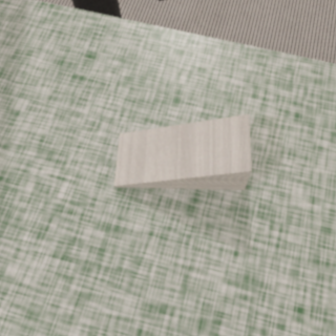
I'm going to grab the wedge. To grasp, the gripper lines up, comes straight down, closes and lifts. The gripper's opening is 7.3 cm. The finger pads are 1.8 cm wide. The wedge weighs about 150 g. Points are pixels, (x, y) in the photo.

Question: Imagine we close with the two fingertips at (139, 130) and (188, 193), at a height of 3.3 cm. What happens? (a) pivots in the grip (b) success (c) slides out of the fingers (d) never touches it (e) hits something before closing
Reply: d
